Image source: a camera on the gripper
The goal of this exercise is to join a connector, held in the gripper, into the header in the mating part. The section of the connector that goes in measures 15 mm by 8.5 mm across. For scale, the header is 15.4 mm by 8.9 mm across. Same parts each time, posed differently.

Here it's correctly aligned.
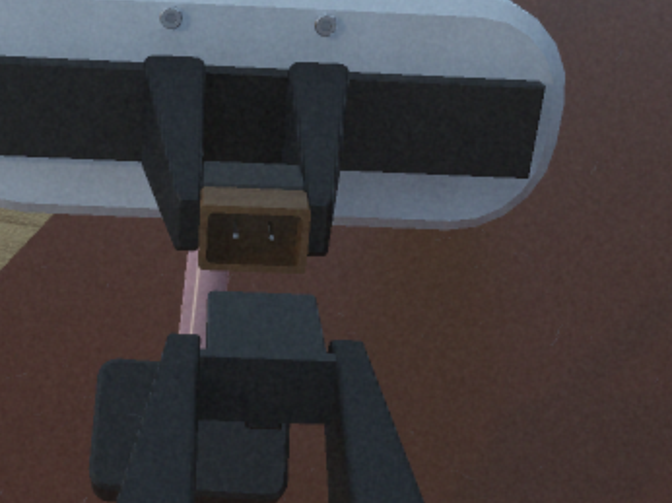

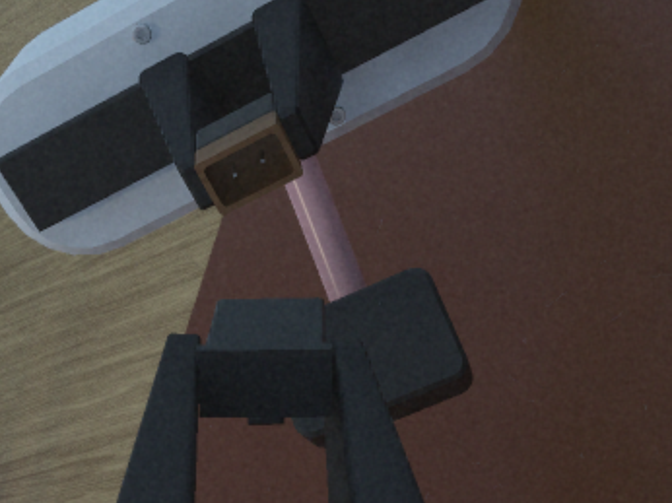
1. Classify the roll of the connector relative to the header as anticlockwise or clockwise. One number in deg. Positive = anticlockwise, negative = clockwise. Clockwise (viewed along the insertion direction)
-25.1

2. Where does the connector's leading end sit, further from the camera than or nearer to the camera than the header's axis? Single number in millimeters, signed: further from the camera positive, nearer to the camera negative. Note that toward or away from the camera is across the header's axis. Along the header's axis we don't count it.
2.7

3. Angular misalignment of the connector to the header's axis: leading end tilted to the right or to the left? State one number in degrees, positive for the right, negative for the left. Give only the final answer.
4.4

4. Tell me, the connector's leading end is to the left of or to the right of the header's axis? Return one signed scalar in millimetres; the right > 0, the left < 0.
1.2

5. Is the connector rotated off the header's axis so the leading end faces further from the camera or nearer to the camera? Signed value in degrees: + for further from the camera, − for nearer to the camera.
6.2

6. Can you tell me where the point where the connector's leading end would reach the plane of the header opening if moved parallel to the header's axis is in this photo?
(256, 183)

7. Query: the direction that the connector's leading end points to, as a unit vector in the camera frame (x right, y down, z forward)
[0.08, -0.36, 0.93]

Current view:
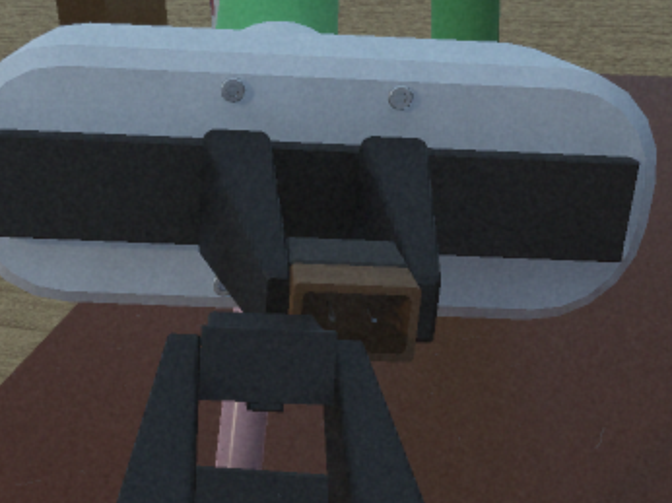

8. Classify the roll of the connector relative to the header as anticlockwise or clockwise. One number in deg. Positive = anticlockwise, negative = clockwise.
0.0

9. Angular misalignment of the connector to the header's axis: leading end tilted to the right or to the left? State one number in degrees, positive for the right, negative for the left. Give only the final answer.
-3.2

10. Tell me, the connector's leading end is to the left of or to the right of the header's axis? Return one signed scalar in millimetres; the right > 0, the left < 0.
-13.6

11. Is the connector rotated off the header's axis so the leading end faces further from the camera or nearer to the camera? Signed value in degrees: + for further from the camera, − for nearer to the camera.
13.0

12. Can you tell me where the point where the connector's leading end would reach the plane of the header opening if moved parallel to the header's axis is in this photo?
(259, 336)

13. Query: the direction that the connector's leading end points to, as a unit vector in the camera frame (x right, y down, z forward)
[-0.01, -0.14, 0.99]

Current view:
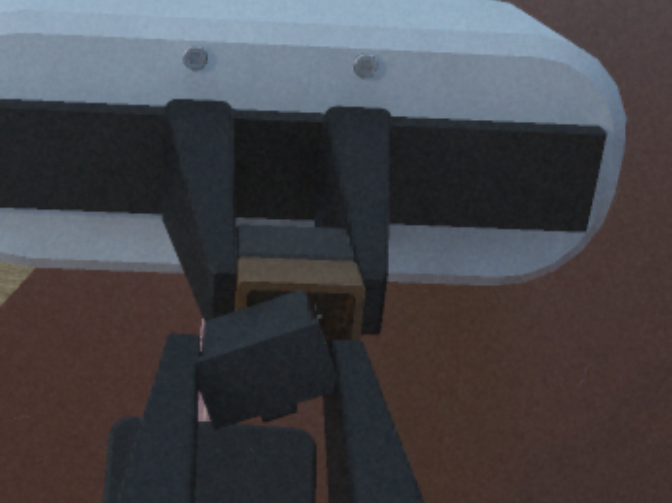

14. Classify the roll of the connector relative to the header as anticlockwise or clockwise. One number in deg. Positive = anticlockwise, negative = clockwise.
21.9

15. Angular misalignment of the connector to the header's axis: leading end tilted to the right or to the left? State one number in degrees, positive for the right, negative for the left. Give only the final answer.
-0.1

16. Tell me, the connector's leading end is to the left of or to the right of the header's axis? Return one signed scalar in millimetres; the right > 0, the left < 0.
-5.3

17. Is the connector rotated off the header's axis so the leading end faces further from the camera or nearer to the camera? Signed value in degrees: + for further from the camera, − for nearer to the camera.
10.2

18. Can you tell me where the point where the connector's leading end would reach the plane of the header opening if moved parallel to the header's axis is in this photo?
(261, 321)

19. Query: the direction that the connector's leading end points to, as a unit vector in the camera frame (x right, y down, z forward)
[0.01, -0.28, 0.96]

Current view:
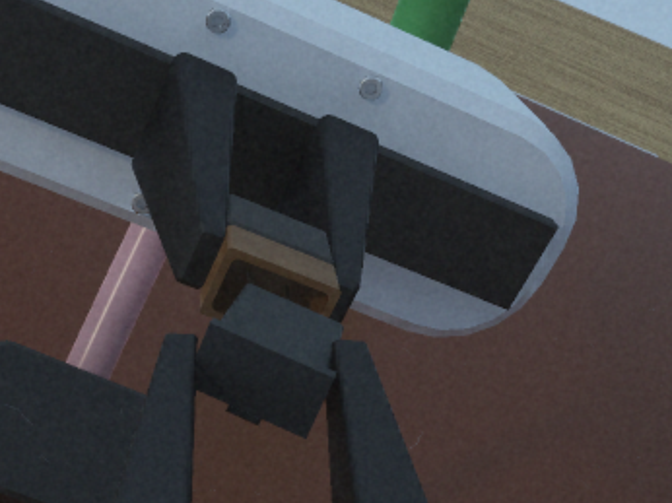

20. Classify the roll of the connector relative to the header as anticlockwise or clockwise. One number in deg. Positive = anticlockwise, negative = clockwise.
2.9

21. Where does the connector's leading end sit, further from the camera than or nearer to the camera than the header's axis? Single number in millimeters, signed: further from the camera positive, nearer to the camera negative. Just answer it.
0.8

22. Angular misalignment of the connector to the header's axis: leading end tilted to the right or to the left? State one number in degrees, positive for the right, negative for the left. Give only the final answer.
11.6

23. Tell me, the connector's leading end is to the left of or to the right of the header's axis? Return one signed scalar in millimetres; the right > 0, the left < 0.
1.6

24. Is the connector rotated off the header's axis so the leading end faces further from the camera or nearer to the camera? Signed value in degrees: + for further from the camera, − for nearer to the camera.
9.1

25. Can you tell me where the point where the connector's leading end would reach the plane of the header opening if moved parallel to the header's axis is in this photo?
(281, 305)

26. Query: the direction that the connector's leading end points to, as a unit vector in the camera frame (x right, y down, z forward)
[0.21, -0.33, 0.92]

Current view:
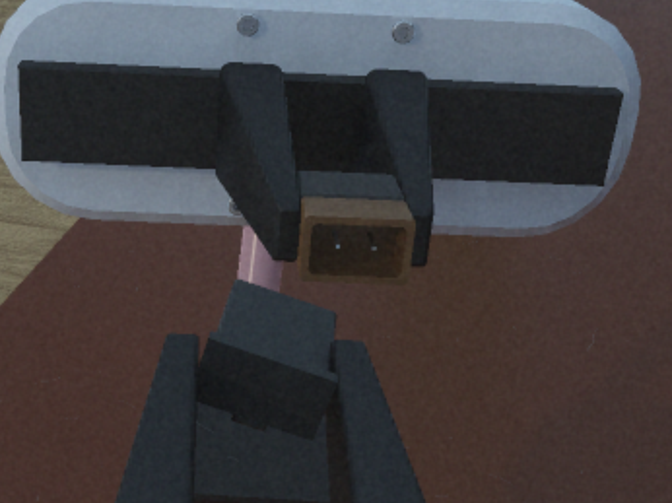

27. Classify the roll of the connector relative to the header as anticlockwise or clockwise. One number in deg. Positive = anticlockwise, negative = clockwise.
-14.6

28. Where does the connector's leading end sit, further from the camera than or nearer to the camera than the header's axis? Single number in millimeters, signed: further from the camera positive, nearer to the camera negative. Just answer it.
-4.1

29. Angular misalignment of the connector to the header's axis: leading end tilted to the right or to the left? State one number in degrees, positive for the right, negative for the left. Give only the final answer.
8.2

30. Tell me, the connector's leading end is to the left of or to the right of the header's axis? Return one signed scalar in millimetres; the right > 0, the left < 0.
-13.8

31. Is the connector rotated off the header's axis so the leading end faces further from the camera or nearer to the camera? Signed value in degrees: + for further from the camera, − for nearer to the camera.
2.3

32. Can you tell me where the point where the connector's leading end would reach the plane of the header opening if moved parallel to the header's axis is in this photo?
(268, 246)

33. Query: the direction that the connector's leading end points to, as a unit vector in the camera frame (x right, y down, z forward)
[0.14, -0.45, 0.88]

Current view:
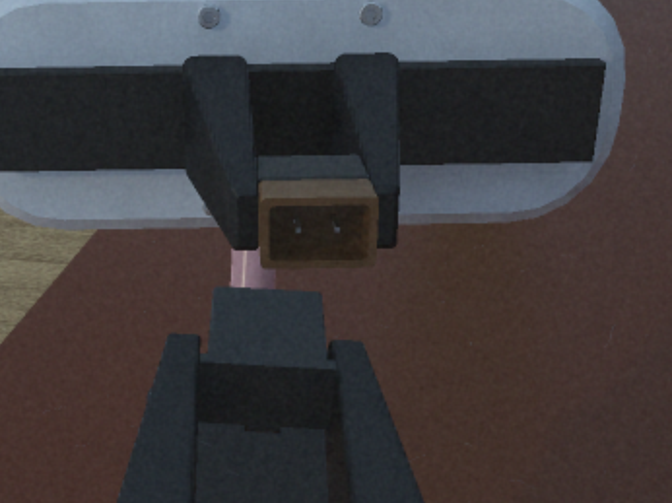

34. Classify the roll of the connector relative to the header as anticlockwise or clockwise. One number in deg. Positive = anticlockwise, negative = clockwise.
-3.6

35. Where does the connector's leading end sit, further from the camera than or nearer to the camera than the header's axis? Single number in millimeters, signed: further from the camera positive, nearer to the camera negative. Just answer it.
3.2

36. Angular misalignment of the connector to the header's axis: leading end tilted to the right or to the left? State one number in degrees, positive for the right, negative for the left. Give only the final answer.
3.4

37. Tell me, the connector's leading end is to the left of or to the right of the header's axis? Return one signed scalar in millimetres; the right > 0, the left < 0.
-9.6

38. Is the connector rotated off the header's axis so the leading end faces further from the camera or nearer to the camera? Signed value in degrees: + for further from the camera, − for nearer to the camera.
-5.4

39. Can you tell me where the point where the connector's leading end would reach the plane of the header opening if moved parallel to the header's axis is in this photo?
(260, 263)

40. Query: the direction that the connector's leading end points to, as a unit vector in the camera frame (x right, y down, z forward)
[0.03, -0.52, 0.85]

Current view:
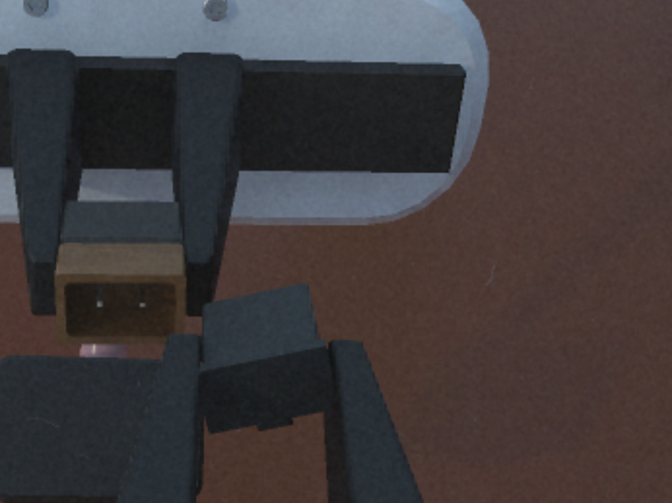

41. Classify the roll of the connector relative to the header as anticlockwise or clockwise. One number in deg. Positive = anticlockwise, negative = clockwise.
15.2

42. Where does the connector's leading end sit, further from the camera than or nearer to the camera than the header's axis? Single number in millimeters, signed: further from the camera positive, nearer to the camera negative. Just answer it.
1.7

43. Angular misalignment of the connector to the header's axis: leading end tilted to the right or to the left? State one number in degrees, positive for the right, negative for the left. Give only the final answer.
3.1

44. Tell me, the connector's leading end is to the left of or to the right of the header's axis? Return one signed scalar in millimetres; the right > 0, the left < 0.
19.3

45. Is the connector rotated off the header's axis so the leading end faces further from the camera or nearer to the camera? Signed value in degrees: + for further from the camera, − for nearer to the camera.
6.1

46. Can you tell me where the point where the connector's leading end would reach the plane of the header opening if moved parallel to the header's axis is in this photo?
(258, 310)

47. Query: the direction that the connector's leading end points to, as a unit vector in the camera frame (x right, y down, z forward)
[-0.01, -0.46, 0.89]
